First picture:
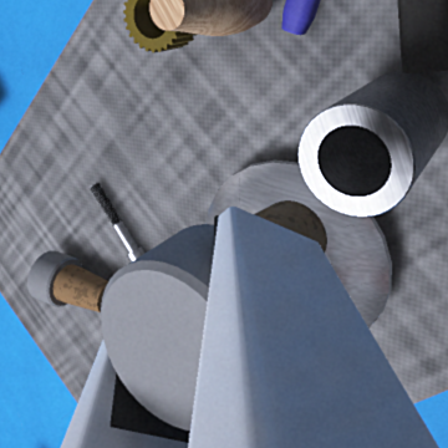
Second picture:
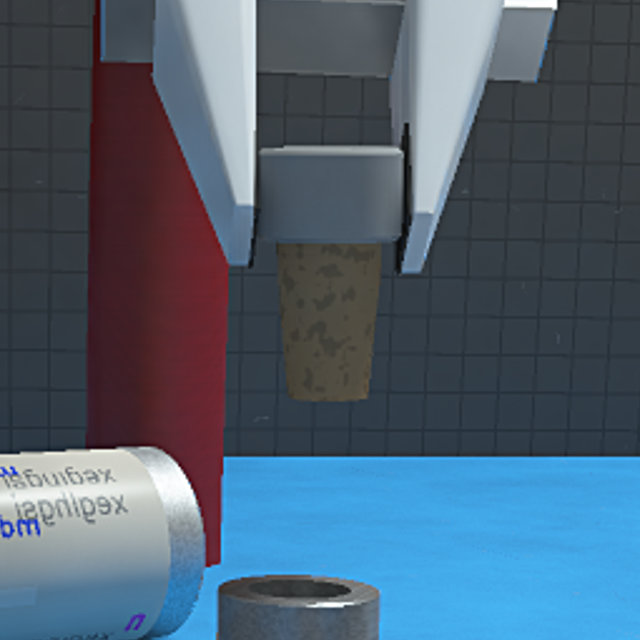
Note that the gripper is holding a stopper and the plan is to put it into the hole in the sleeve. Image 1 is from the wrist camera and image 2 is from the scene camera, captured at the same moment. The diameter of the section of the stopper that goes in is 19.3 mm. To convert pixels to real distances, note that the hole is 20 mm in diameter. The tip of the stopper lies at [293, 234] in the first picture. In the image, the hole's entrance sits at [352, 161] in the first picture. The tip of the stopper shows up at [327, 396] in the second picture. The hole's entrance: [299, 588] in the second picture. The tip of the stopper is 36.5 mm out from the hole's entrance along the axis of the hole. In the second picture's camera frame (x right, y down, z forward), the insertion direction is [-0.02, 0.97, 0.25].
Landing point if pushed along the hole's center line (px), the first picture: [347, 179]
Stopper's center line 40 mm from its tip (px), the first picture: [187, 331]
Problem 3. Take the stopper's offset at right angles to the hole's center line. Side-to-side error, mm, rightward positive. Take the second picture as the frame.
4 mm
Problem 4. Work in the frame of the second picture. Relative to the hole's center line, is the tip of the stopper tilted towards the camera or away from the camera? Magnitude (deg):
Away, 2 deg
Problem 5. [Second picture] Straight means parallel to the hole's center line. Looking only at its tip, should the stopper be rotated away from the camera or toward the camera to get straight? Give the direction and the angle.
Toward the camera, 2°
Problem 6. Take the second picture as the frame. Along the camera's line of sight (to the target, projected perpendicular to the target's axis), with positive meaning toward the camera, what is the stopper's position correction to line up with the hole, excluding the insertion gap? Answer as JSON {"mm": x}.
{"mm": 3}
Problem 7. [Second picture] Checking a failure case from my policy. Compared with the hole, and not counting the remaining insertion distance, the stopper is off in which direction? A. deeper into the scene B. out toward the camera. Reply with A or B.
A
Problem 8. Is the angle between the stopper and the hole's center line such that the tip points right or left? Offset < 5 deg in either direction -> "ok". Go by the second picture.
ok
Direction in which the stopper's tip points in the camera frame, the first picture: [0.53, -0.23, 0.82]
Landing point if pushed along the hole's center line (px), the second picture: [321, 586]
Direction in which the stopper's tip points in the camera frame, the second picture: [0.01, 0.96, 0.27]
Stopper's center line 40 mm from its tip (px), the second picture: [329, 178]
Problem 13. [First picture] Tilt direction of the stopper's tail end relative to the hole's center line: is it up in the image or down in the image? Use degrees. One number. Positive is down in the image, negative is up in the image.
-2
